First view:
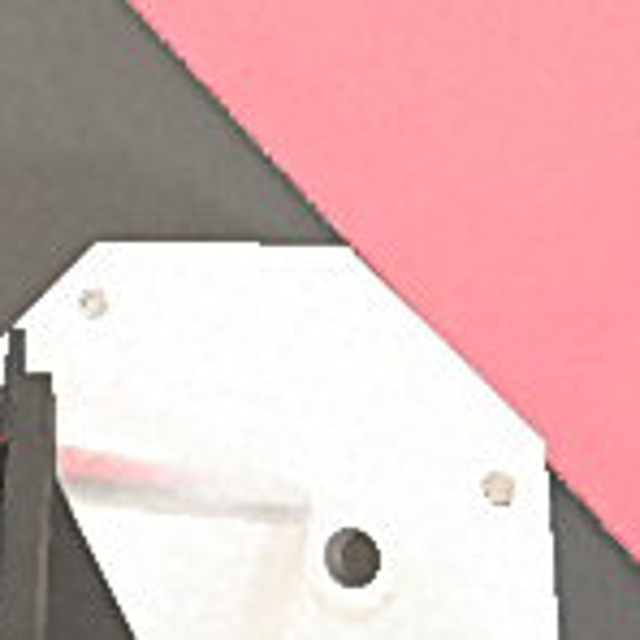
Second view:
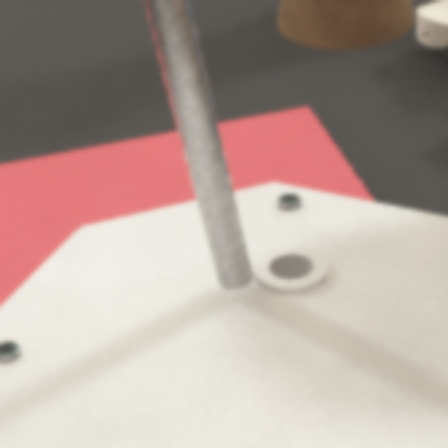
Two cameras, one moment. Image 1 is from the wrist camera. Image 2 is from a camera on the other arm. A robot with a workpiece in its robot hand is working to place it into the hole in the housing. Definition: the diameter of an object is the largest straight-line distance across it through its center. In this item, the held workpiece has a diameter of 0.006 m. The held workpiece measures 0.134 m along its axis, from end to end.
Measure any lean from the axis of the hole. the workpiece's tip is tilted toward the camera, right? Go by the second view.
no
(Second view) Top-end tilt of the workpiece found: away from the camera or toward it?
The top end is tilted 13° toward the camera.
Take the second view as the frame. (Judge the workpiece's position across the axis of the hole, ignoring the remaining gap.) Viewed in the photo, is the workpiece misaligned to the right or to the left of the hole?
Left
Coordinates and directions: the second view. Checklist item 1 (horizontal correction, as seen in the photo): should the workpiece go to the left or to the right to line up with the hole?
Right
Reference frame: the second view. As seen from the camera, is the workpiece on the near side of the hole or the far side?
near
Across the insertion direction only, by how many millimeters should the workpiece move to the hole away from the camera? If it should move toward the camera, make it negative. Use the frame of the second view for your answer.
+3.8 mm
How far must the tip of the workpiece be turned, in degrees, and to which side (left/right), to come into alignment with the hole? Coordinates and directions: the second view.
6 degrees, left
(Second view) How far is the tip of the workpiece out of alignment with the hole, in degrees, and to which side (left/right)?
6 degrees, right
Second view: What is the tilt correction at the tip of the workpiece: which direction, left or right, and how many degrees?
Left, 6°
